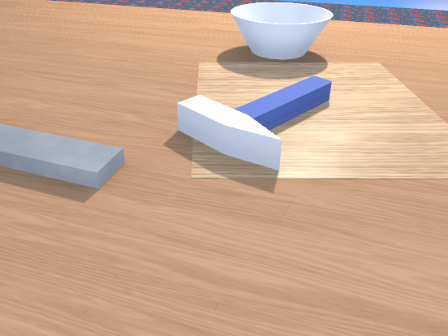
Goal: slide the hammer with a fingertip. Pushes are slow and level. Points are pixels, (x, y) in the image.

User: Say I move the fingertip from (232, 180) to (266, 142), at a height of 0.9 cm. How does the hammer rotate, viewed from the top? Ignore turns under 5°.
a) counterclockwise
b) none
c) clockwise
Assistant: a
